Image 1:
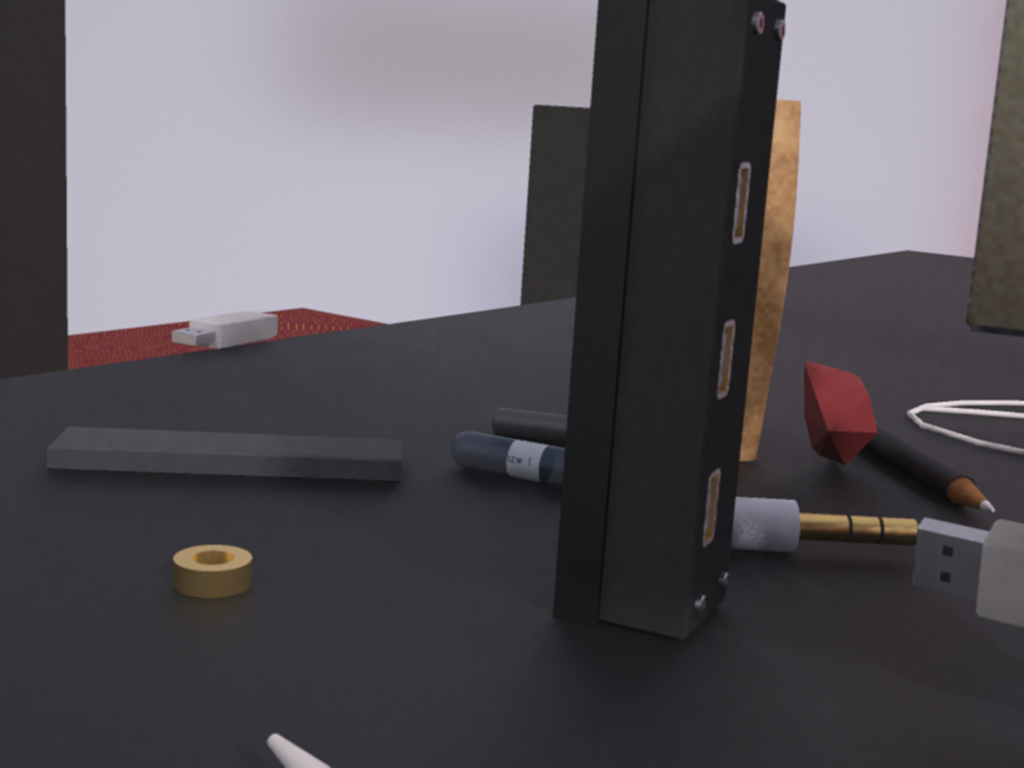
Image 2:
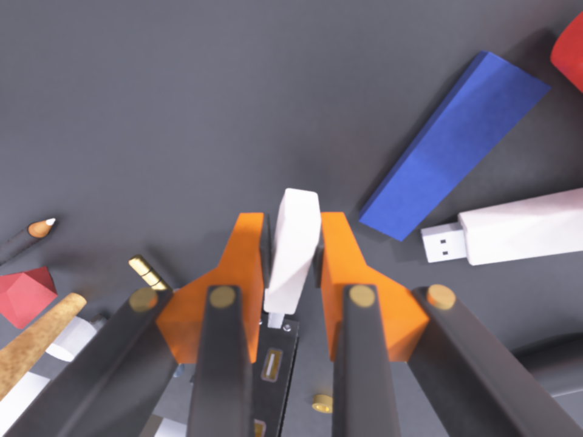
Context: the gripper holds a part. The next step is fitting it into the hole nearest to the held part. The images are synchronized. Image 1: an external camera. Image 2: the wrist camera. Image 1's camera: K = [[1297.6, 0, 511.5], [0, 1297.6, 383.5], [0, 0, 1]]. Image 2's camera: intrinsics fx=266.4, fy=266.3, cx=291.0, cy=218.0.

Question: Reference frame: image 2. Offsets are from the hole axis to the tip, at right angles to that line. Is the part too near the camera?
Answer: No
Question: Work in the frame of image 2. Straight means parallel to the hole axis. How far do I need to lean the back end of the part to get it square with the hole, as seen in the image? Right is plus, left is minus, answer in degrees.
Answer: -6°
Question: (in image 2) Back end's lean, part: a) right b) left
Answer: a
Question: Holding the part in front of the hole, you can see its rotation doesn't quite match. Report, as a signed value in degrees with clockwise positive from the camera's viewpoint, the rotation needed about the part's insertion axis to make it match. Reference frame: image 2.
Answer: +12 degrees
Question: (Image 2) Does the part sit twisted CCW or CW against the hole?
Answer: It sits twisted 12° CCW.
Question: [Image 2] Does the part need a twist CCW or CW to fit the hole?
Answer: It needs a 12° twist CW.
